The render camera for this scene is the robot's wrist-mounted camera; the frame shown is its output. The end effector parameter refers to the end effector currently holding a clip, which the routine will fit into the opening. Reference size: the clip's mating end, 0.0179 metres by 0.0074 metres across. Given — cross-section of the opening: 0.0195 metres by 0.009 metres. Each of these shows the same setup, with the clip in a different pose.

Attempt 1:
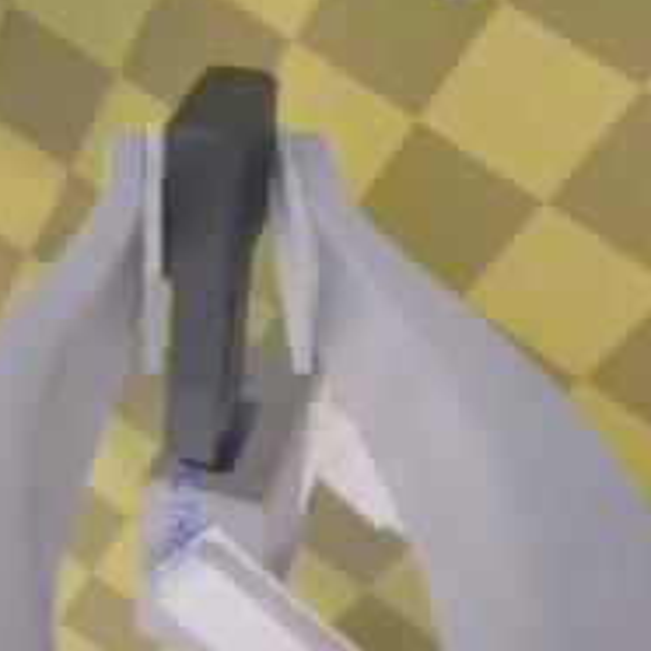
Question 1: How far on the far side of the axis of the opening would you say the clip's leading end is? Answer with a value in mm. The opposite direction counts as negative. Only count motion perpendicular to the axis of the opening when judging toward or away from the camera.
-9.0

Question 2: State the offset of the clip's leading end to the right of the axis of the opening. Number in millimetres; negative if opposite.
-2.6

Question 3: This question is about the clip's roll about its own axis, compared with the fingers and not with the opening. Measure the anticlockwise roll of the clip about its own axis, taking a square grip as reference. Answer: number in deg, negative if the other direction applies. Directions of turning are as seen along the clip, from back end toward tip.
-17

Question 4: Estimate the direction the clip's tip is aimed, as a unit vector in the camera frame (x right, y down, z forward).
[-0.03, 0.87, 0.49]

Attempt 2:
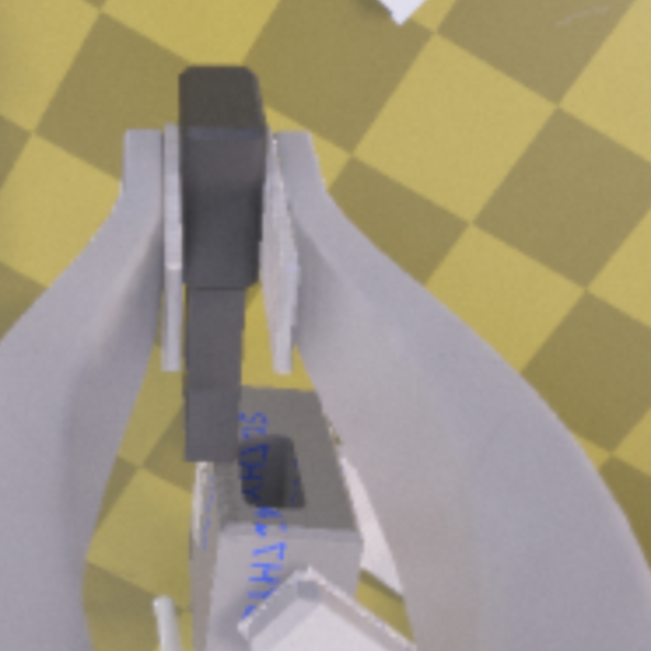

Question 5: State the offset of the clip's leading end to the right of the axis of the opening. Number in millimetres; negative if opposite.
-9.6

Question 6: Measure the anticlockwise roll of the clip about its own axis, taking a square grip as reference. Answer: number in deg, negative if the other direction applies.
0

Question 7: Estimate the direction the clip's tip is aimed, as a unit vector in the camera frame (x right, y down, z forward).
[-0.01, 0.88, 0.48]
